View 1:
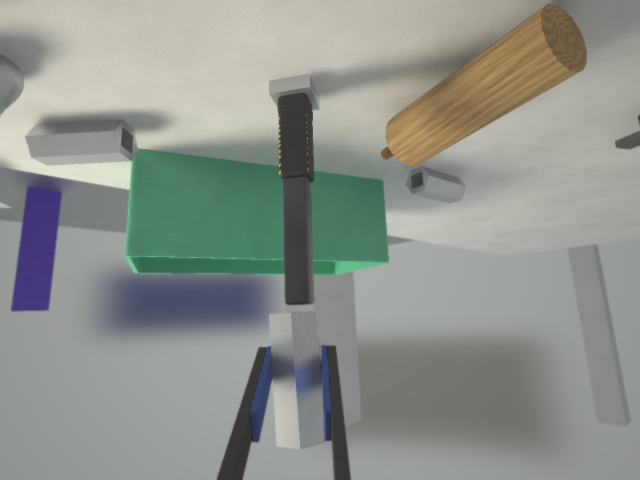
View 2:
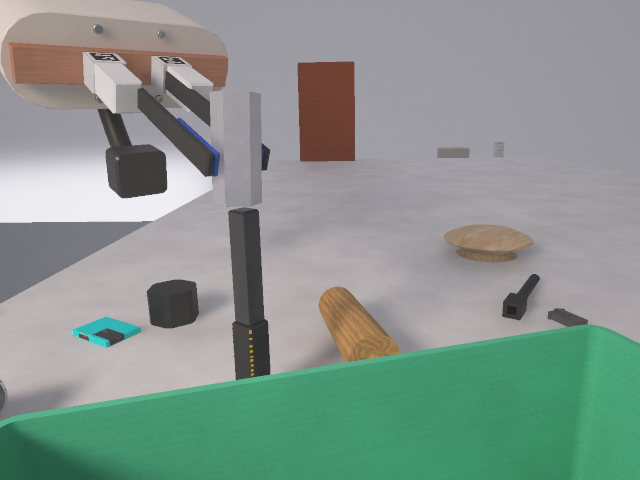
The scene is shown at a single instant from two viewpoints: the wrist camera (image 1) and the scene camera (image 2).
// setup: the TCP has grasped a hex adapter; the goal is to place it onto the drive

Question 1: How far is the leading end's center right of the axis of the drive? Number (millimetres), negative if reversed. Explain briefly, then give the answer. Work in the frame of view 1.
Leading end at (293, 312), drive at (300, 304)
Gap along the axis ≈ 2.6 mm
Pushed straight on, it lands at (293, 305)
Its miss has a component of 6.3 px left
Scale that way ≈ 2.61 px/mm
Offset = 6.3 / 2.61 = 2.4 mm
Answer: -2.4
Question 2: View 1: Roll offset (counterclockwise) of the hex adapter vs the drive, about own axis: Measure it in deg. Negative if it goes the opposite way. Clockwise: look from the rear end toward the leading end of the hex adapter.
-10
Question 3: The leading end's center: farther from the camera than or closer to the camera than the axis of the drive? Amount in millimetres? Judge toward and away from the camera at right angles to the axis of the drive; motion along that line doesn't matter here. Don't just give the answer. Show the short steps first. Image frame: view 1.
View 1: leading end at (293, 312), drive at (300, 304)
View 2: leading end at (237, 203), drive at (243, 209)
Let g be the gap along the axis, d the offset away from view 1's camera, and s the offset to the right in view 1
s ≈ -2.4 mm
In view 1 it looks 2.6 mm out along the axis: 1.0 g + 0.01 d = 2.6
In view 2 it looks -2.2 mm across the axis (right is positive): 0.44 d + 0.9 s = -2.2
Solving: g = 2.6 mm, d = -0.1 mm
Answer: 0.1 mm closer
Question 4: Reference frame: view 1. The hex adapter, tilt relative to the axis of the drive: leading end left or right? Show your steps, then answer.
Leading end at (293, 312)
30 mm back along its center line: (299, 395)
If it were straight, that would be at (295, 395)
The difference has a component of 4.4 px right
At about 2.75 px/mm, that's 4.4 / 2.75 = 1.6 mm
Its rear end leans asin(1.6 / 30) = 3° that way, so its leading end points left
Answer: Left
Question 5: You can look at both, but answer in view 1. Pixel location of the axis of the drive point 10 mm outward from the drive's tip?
(300, 331)
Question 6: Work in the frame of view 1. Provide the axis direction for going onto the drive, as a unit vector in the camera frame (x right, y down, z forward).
[-0.03, -0.98, 0.20]
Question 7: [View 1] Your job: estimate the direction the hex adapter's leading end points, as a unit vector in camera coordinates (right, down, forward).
[-0.09, -0.97, 0.21]
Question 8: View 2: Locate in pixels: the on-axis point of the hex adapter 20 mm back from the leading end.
(236, 155)
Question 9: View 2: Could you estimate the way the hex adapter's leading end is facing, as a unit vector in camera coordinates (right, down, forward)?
[-0.02, 0.98, 0.20]
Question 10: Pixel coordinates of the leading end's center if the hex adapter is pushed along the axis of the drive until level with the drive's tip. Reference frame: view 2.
(238, 210)
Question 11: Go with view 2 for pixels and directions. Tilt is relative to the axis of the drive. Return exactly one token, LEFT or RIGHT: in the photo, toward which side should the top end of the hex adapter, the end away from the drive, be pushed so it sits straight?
LEFT
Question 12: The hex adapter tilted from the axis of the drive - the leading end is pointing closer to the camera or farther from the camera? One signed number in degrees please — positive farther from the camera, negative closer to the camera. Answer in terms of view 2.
-2
